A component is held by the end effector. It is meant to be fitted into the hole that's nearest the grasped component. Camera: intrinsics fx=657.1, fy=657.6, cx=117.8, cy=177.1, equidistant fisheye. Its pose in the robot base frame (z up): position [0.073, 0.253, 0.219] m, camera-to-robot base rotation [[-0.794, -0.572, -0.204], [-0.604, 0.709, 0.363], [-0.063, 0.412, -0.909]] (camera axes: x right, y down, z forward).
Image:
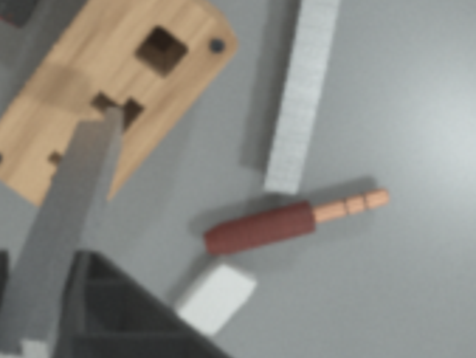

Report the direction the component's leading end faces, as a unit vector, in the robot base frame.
[0.01, -0.14, -0.99]

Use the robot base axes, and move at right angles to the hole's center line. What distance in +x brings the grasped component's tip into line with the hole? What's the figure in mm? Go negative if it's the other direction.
-2

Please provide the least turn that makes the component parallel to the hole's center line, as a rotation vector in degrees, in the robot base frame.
[8, 0, 0]

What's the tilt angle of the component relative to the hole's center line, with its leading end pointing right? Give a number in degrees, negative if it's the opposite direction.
3

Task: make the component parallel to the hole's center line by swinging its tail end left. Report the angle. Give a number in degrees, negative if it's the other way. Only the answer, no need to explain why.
-3

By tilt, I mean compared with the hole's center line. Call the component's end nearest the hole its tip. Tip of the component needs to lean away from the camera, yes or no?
Yes

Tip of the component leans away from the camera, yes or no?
No

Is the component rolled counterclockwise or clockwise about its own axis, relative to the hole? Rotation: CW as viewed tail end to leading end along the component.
counterclockwise

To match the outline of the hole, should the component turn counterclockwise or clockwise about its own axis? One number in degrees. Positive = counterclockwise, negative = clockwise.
-37

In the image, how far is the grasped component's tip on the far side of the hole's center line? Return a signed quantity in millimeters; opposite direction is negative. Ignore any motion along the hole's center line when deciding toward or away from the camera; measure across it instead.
1

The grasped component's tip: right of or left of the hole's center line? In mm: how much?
left, 2 mm

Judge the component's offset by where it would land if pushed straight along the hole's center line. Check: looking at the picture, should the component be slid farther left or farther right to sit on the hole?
Farther right

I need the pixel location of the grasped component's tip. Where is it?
[100, 126]

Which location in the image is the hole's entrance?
[112, 111]

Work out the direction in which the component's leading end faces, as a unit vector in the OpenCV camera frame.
[0.14, -0.51, 0.85]

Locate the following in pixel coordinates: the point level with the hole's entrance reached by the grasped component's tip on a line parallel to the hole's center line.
[104, 112]
